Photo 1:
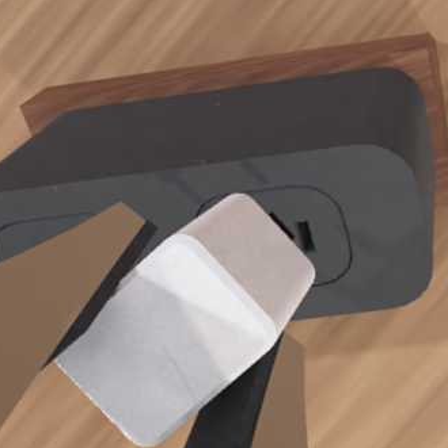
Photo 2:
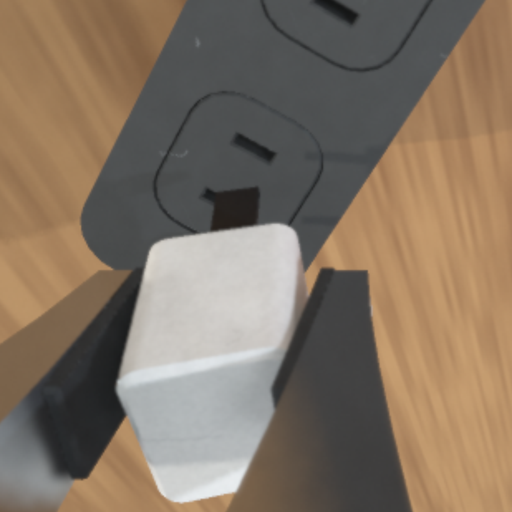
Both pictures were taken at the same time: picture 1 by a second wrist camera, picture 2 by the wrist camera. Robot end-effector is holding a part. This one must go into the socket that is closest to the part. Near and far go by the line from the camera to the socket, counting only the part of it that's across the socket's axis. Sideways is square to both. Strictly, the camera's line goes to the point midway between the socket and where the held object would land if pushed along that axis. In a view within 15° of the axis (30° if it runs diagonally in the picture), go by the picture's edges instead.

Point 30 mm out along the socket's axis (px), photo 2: (159, 286)
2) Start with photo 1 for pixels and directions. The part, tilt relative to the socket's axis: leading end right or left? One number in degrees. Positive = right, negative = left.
9
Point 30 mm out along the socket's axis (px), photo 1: (230, 350)
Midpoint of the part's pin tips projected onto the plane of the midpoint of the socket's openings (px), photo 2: (264, 191)
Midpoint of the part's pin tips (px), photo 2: (245, 221)
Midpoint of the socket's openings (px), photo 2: (237, 176)
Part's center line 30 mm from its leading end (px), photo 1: (188, 317)
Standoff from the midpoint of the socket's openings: 9.5 mm
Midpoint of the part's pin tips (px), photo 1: (256, 247)
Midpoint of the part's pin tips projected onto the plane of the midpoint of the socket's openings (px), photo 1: (268, 219)
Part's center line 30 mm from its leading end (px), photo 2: (230, 375)
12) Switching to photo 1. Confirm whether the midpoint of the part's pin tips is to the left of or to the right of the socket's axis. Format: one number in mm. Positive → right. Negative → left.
-2.7
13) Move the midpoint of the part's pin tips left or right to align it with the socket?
Right
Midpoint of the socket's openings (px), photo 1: (274, 241)
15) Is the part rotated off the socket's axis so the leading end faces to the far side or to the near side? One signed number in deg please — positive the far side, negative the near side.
14
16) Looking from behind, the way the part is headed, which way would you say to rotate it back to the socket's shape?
Clockwise.
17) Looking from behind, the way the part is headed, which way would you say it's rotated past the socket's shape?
Counterclockwise.
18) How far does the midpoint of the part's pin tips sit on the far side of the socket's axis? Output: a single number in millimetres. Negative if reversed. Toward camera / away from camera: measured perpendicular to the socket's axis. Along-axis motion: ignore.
-4.4
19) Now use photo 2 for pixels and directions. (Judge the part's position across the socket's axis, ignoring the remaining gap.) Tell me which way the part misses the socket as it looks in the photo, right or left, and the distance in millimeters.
Right, 5.2 millimeters
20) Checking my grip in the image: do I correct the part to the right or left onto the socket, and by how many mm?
Left, 5.2 mm
